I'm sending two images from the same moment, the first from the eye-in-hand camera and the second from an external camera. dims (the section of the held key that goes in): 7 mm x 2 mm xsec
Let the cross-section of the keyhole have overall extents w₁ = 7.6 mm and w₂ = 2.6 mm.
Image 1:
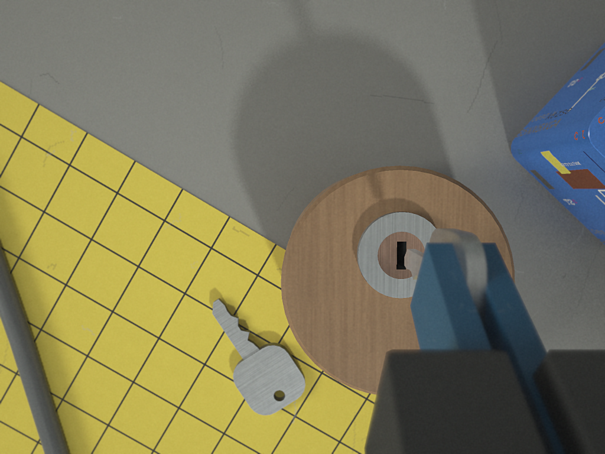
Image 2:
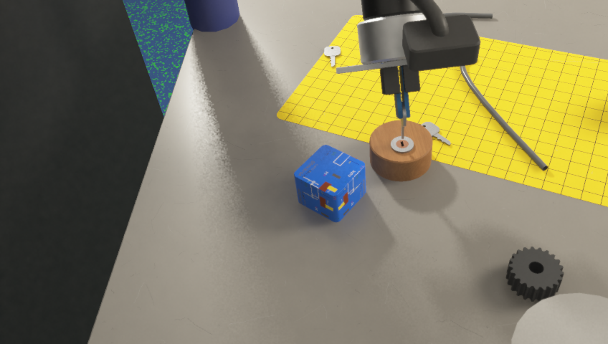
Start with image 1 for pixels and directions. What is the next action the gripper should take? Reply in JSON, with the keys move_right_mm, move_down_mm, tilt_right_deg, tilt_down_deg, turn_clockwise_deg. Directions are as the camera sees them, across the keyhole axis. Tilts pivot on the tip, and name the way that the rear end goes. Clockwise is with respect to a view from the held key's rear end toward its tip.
{"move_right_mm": 0.0, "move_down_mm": -0.3, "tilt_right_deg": 0, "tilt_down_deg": 0, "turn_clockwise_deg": 0}
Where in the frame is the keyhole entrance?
(401, 255)
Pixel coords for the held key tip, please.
(408, 261)
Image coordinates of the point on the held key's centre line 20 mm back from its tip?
(431, 276)
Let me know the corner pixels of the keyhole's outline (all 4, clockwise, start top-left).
(396, 241), (406, 241), (405, 269), (396, 269)
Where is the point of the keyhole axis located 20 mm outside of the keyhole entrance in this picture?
(421, 268)
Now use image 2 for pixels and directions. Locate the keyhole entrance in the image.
(402, 143)
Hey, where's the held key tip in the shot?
(402, 138)
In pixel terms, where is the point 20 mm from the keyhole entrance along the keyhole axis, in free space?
(402, 129)
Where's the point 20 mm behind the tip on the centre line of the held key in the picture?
(402, 123)
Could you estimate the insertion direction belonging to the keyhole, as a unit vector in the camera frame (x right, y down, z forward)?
[0.10, 0.69, 0.72]
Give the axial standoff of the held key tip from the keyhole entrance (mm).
7.7
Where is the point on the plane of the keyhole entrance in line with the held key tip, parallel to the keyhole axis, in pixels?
(402, 143)
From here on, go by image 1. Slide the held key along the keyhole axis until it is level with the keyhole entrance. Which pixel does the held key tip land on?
(401, 256)
